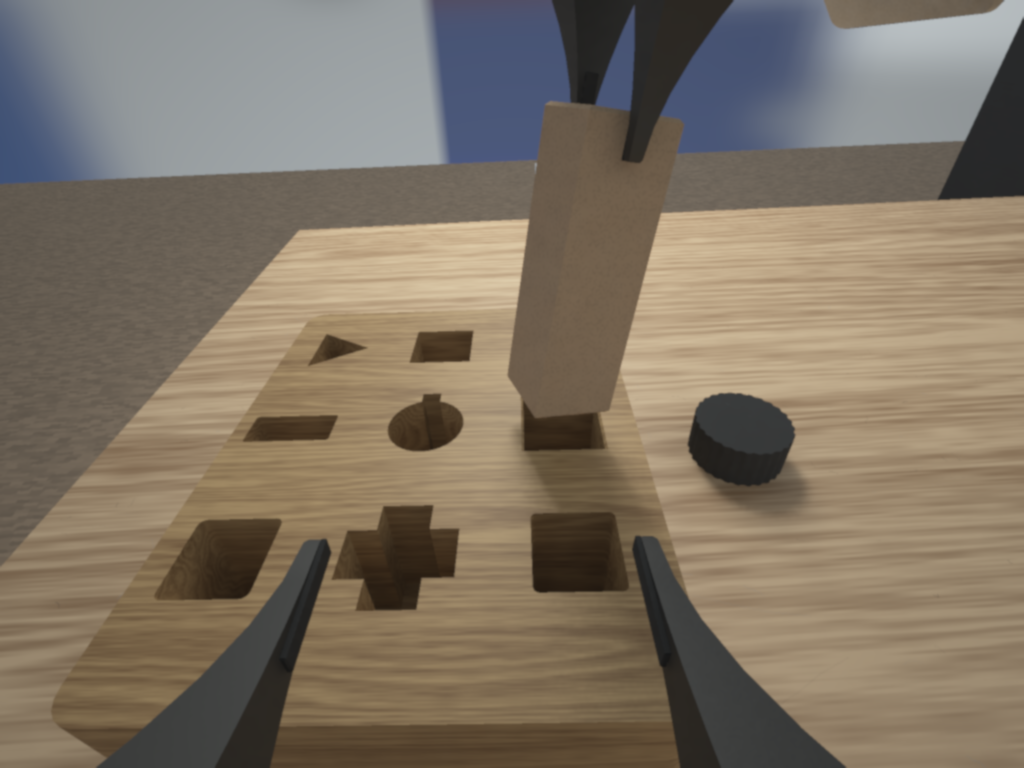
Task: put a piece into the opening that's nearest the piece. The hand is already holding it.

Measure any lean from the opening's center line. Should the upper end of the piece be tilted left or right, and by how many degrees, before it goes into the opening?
Left, 8 degrees

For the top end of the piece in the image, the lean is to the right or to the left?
right

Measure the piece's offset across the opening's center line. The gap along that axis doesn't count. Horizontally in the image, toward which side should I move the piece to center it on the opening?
The right.

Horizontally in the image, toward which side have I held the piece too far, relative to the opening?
The left.

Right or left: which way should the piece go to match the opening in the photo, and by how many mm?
Right, 2.6 mm

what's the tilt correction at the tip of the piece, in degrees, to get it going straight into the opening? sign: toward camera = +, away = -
-8°

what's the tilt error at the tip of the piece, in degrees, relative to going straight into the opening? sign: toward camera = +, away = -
+8°

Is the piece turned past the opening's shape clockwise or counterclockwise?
counterclockwise
